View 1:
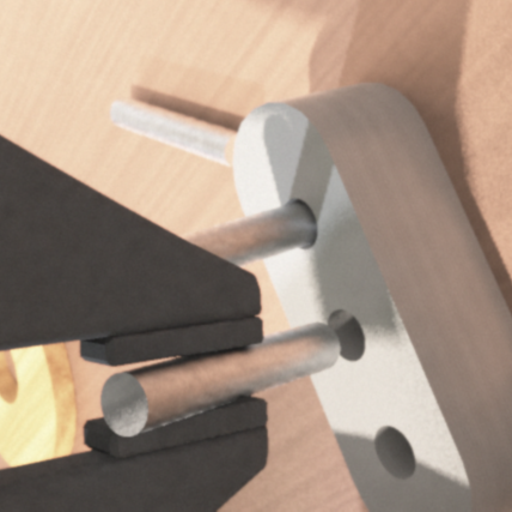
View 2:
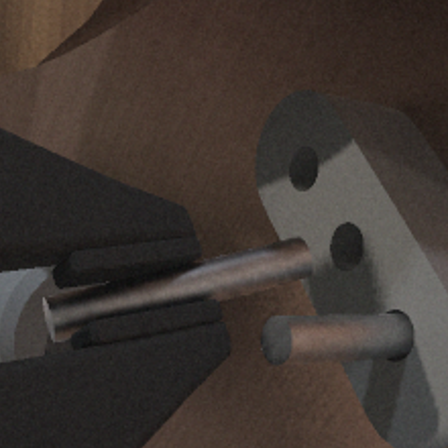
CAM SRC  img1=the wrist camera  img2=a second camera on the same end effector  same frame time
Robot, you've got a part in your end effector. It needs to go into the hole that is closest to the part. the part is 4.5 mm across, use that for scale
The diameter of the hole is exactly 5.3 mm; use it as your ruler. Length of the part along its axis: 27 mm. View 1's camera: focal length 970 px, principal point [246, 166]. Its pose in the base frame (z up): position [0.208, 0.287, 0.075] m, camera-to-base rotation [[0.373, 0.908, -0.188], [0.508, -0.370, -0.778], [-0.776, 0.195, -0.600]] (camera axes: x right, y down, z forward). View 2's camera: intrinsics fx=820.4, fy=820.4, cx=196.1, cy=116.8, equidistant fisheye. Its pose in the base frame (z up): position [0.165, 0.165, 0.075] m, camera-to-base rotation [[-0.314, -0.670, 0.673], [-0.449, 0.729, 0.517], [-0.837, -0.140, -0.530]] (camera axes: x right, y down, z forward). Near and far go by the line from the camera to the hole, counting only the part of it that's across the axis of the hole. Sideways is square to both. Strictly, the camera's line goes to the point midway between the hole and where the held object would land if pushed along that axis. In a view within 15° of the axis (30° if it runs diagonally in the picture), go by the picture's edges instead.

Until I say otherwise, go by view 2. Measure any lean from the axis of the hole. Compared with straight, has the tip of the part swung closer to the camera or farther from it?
closer
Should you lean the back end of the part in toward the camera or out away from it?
toward
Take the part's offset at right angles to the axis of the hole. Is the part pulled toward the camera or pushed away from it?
pushed
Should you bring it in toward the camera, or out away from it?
In toward the camera
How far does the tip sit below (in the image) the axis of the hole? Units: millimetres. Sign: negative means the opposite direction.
1
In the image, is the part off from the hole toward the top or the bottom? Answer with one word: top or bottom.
bottom
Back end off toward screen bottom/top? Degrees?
Toward screen bottom, 16°
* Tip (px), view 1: [319, 346]
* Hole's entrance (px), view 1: [346, 335]
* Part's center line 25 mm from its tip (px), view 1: [143, 398]
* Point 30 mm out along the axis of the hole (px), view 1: [74, 449]
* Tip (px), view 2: [301, 257]
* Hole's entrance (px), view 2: [346, 246]
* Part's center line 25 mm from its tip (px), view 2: [69, 315]
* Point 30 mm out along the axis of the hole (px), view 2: [92, 229]
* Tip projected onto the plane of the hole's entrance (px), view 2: [337, 258]
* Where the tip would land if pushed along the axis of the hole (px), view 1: [357, 330]
